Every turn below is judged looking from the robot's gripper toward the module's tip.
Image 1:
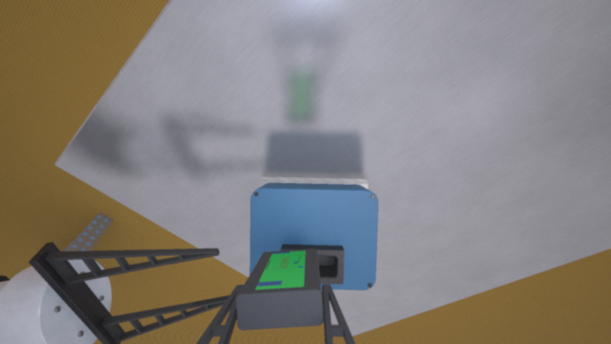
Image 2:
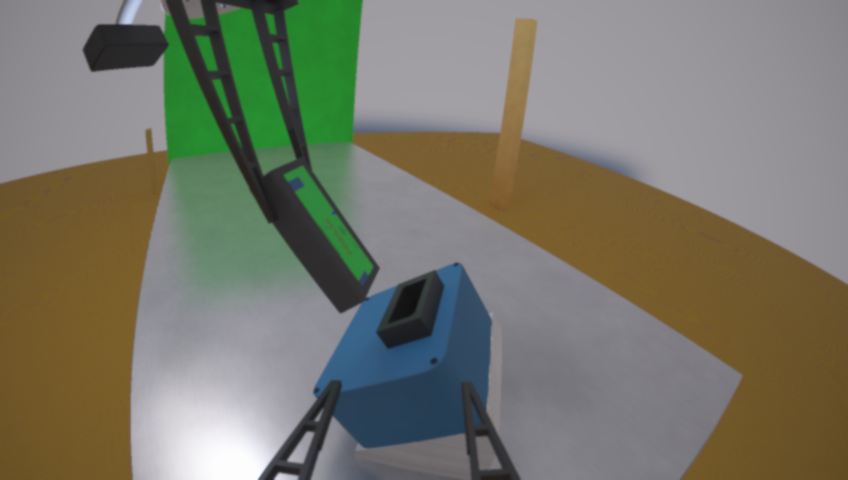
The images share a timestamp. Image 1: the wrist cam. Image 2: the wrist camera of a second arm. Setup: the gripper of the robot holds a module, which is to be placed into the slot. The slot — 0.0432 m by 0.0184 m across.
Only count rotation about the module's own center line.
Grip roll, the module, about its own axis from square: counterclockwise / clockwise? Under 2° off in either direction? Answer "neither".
Counterclockwise
